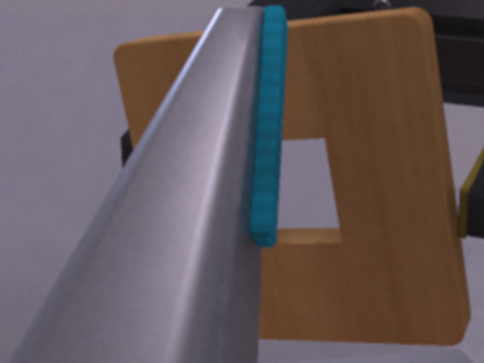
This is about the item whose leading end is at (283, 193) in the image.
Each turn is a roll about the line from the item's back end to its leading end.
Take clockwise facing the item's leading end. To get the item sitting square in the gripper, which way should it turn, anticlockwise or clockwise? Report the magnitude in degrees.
Clockwise, 11°

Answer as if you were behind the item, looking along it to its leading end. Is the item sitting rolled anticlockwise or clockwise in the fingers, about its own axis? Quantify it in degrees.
Clockwise, 11°

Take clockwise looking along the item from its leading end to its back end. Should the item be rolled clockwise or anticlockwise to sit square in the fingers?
Clockwise

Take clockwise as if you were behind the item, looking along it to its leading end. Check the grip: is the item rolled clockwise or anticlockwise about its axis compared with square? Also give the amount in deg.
Clockwise, 11°
